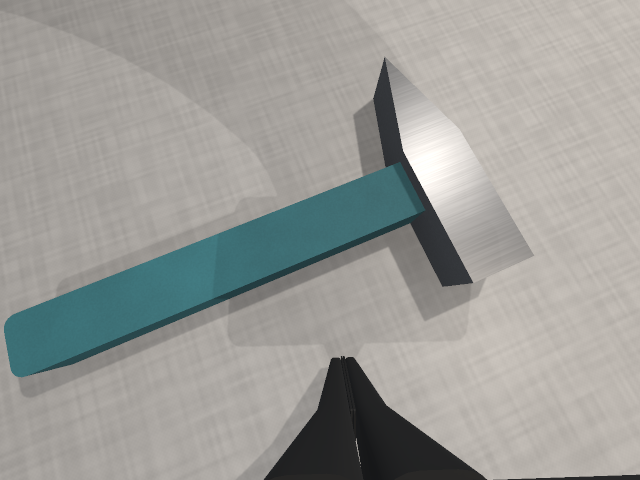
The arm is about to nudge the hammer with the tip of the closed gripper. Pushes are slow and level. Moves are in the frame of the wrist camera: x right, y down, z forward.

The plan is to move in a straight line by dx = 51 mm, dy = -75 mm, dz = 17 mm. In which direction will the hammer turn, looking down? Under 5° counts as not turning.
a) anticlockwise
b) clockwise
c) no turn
a
